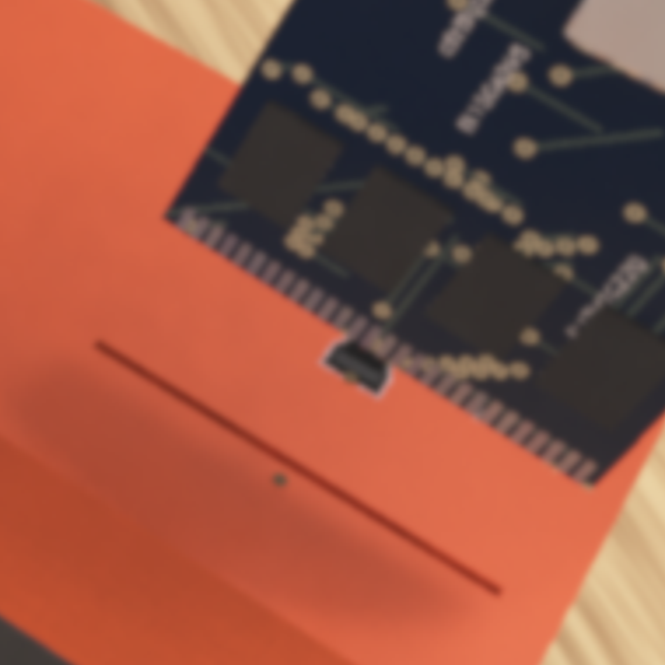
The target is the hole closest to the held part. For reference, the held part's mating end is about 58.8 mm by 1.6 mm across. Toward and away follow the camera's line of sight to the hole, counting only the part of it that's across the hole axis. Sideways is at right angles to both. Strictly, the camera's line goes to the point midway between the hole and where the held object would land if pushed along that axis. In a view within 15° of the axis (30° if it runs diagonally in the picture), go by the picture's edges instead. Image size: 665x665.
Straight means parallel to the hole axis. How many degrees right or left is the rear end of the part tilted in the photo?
3° right.
